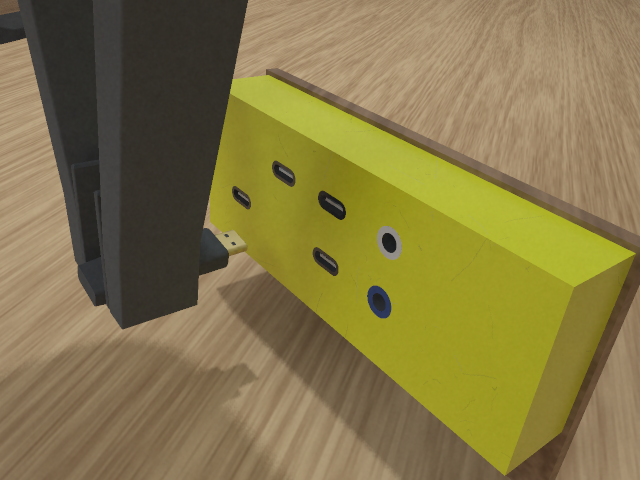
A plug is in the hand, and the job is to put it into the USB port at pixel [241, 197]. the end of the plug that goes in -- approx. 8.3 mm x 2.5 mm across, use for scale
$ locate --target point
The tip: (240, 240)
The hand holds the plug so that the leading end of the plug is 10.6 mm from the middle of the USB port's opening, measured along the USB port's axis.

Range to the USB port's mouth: 18.3 cm
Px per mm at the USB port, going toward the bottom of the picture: 3.4
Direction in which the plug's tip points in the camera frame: [0.78, -0.26, 0.56]
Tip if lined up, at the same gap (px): (209, 205)
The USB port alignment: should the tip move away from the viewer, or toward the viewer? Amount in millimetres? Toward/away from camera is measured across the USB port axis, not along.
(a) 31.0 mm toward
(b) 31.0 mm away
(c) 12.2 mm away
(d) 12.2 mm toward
c
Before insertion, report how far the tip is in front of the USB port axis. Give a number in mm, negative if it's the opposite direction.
12.2
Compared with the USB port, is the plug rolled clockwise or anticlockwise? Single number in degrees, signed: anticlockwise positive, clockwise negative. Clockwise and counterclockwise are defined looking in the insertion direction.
-10
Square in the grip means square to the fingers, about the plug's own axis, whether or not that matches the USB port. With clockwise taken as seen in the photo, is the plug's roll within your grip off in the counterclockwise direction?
No
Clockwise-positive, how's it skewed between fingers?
+10°
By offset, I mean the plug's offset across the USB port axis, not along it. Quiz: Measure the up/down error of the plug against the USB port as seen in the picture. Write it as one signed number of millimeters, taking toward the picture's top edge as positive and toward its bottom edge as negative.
-11.5 mm
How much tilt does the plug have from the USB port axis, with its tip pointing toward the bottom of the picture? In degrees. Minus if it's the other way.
0
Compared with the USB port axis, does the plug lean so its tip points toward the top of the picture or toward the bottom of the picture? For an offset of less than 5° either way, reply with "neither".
neither
